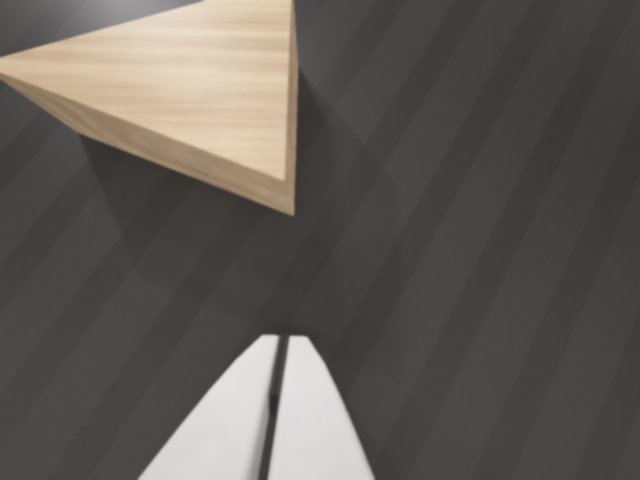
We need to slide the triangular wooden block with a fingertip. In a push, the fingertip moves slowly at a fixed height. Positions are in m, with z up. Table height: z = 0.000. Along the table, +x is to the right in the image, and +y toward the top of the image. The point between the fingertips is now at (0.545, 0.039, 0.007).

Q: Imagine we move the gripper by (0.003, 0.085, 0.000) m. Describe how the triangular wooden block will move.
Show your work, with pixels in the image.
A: The push goes from (284, 344) to (296, 126).
In the image, it goes mostly up.
The center of mass is at (208, 108). Projected to the push's height, it's at (218, 126).
The push's line passes right of the center of mass.
Pushing up, right of the center of mass, turns it counterclockwise.
Answer: It slides, and turns counterclockwise by about 35° (seen from above).
